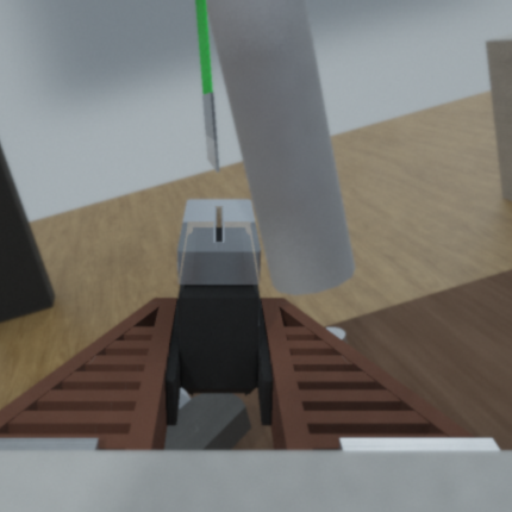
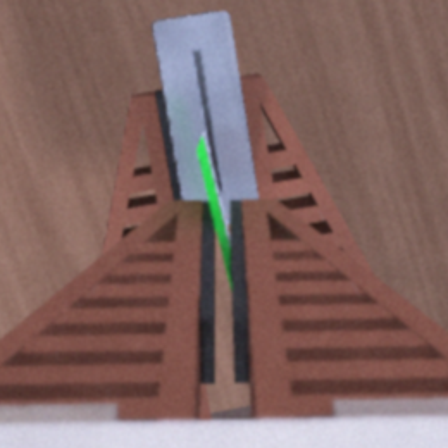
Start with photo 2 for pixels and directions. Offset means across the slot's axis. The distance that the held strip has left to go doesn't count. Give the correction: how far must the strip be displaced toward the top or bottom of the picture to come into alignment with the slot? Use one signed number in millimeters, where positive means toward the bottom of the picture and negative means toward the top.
-11 mm
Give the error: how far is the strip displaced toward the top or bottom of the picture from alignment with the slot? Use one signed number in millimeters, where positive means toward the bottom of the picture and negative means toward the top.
+11 mm
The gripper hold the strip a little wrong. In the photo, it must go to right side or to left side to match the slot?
Left side
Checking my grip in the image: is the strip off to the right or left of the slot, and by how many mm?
Right, 1 mm
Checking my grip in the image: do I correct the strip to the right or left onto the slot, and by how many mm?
Left, 1 mm
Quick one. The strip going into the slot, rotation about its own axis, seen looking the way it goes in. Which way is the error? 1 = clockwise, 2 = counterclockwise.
2
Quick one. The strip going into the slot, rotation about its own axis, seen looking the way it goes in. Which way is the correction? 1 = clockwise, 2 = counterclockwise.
1
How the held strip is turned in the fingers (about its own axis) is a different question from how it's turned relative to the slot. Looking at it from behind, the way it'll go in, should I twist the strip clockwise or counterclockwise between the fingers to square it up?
clockwise
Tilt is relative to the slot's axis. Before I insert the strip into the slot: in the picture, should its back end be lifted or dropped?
Dropped
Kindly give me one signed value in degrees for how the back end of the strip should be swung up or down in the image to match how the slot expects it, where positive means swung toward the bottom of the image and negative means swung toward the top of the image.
+4.1°
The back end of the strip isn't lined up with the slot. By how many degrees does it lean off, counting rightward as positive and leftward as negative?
-5.1°
